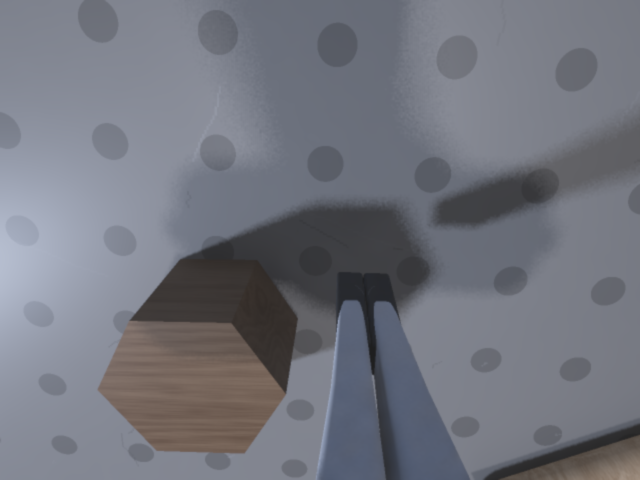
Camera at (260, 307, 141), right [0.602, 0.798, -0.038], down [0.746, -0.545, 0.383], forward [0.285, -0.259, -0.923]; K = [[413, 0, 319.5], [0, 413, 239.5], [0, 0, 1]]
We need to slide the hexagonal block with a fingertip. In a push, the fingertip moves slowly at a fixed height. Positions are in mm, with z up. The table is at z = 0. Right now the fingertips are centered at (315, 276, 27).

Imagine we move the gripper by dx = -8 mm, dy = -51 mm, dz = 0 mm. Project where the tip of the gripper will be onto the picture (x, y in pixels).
(225, 346)

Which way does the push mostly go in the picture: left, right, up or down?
left

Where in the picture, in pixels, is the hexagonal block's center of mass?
(210, 349)

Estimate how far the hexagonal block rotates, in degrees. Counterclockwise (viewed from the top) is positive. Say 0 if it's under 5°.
0

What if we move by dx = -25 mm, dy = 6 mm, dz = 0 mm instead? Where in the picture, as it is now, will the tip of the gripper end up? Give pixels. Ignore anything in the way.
(330, 213)

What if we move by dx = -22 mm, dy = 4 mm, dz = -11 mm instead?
(330, 212)

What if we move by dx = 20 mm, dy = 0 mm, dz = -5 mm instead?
(395, 321)
